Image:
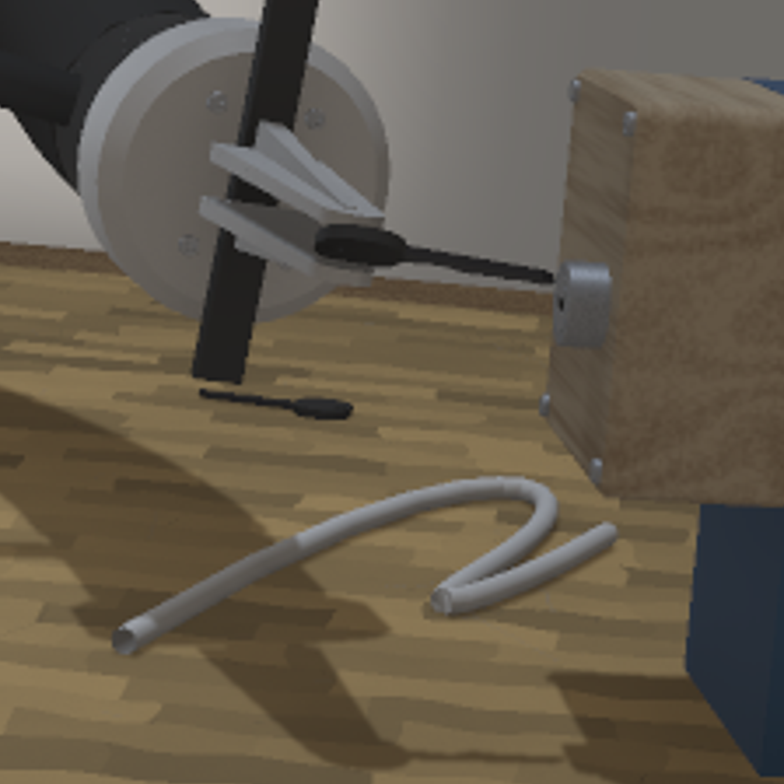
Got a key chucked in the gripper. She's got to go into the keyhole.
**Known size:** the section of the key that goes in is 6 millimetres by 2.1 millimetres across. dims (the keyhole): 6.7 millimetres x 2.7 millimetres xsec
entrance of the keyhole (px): (560, 303)
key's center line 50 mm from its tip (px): (322, 239)
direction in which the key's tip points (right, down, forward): [0.96, 0.18, 0.19]
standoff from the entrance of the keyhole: 2.1 mm
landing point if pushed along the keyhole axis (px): (562, 280)
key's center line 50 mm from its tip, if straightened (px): (318, 265)
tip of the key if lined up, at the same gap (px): (551, 302)
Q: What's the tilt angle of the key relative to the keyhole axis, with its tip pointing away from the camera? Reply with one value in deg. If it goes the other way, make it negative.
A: 1
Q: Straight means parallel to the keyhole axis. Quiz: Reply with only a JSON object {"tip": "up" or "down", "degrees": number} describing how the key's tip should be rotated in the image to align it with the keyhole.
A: {"tip": "up", "degrees": 6}
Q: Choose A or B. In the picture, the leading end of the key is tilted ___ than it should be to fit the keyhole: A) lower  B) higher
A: A
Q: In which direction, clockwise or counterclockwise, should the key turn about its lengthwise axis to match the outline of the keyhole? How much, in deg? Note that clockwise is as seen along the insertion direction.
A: Unclear from this view: probably between 68 degrees clockwise and 10 degrees clockwise. A closer look or another angle would help.
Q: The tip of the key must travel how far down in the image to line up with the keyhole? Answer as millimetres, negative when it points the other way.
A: 4.8
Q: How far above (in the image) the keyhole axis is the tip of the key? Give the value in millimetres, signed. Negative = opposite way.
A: 4.8
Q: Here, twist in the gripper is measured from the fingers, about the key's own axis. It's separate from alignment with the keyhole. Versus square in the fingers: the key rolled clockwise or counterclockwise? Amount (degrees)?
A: Unclear from this view: probably between 18 degrees counterclockwise and 75 degrees counterclockwise. I'd look again from closer, or from another side.
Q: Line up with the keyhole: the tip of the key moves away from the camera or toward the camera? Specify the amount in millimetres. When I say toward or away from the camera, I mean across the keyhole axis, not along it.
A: Hard to tell from this view: somewhere between 5.0 mm toward and 12.0 mm away. A closer look or another angle would help.
